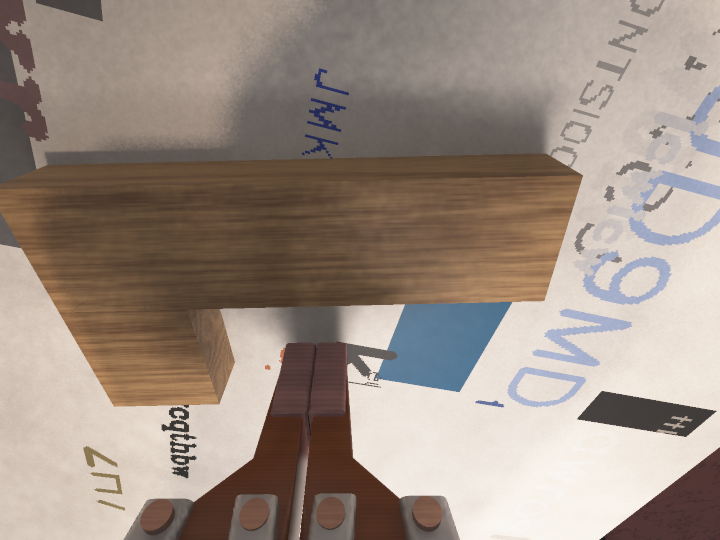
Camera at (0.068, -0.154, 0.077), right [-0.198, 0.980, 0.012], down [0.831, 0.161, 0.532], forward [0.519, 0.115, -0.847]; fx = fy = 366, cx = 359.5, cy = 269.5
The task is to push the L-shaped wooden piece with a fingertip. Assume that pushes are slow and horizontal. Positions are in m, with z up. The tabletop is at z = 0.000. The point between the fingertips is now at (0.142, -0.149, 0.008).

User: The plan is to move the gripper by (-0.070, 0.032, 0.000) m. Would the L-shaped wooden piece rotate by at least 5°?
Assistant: Yes.
